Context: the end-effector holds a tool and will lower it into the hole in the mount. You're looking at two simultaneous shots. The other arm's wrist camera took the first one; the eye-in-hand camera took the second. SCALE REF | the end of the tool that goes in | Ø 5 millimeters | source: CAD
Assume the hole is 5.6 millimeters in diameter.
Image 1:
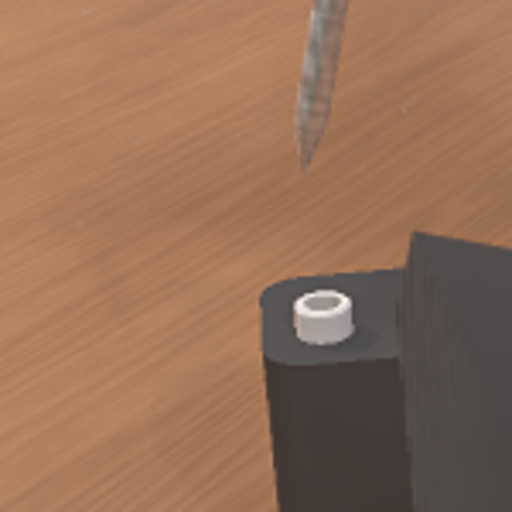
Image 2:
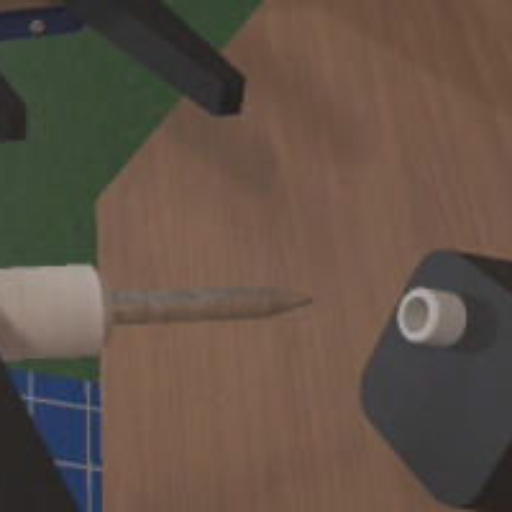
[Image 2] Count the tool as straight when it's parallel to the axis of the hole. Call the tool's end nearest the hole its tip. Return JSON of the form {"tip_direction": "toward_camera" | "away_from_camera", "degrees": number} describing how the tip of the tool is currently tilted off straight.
{"tip_direction": "toward_camera", "degrees": 5}
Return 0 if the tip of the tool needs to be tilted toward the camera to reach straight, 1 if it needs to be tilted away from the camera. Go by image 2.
1
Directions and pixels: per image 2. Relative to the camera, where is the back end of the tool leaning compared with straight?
Away from the camera
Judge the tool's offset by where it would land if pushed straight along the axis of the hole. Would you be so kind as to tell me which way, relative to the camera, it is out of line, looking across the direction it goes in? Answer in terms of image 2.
Toward the camera
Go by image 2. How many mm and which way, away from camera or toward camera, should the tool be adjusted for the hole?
4.3 mm away from the camera.
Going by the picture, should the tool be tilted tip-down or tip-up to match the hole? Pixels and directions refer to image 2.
tip-down
